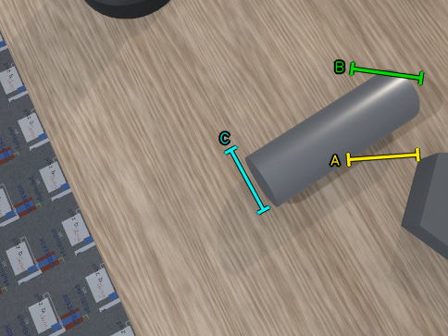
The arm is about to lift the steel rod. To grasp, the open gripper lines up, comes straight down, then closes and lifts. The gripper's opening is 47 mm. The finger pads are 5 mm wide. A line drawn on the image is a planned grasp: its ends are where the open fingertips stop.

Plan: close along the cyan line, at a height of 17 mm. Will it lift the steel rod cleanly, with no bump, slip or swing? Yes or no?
No
